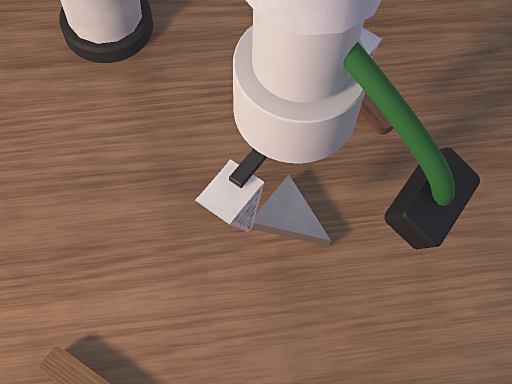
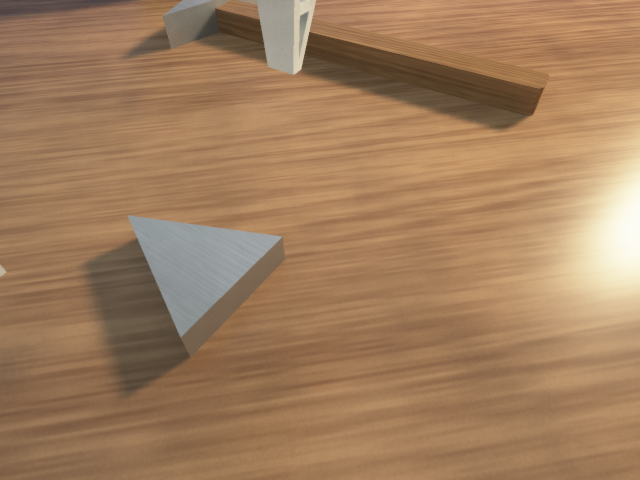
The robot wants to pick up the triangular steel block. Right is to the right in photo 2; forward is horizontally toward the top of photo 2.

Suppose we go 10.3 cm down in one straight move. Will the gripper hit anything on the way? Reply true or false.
true
